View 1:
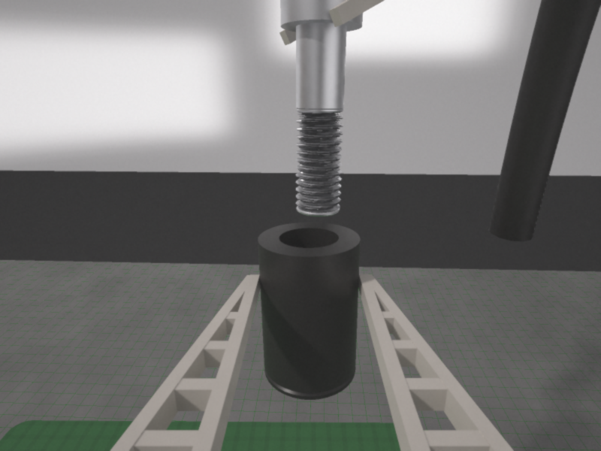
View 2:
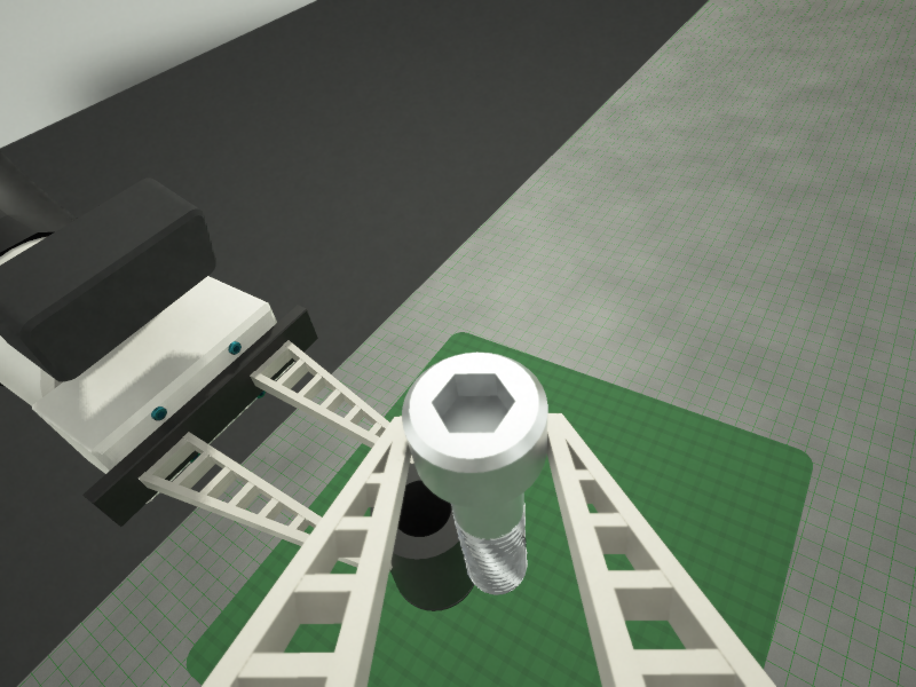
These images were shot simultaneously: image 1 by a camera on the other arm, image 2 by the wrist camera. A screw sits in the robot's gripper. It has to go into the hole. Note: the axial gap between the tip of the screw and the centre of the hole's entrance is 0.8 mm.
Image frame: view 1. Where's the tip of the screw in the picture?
(317, 210)
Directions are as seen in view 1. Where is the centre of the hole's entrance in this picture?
(308, 237)
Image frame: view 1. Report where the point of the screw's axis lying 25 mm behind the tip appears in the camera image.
(319, 138)
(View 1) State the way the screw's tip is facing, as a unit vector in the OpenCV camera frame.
[0.00, 0.94, 0.33]
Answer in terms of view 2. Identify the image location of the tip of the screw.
(496, 565)
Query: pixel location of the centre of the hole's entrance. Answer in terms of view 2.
(421, 507)
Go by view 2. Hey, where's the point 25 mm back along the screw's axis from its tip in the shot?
(490, 523)
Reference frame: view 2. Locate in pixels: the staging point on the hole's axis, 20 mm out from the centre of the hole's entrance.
(412, 472)
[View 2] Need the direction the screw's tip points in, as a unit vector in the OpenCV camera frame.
[0.10, 0.67, 0.73]
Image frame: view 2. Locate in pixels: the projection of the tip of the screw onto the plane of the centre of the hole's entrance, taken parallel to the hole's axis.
(497, 566)
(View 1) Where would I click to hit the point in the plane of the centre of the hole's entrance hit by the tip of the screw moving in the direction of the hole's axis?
(317, 212)
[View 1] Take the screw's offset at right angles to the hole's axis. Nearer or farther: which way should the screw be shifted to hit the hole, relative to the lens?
Nearer
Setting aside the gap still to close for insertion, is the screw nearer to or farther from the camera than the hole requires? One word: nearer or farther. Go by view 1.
farther
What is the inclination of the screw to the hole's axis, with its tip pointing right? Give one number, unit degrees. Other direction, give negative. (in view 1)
-1
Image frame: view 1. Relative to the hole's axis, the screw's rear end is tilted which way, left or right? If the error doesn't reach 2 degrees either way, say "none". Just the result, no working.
none
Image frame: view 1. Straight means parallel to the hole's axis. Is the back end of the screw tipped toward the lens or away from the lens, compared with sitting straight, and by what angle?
Toward the lens, 2°
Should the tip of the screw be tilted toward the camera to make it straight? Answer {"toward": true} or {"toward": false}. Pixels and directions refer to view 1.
{"toward": true}
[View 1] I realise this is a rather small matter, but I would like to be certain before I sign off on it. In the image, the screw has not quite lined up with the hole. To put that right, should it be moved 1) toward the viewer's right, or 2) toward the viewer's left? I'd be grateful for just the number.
2
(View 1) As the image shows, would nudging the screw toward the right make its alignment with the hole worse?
Yes
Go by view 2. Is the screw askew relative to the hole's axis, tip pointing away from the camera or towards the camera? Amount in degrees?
1 degree towards
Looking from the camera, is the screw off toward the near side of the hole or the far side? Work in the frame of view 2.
Near side
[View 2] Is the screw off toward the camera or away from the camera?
toward the camera
